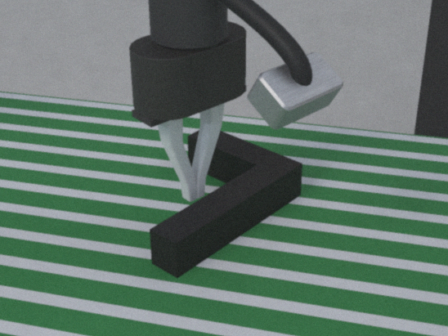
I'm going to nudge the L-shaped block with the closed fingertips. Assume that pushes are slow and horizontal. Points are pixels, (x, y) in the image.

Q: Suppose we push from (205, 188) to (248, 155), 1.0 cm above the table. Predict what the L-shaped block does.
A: It slides, and turns clockwise by about 15° (seen from above).
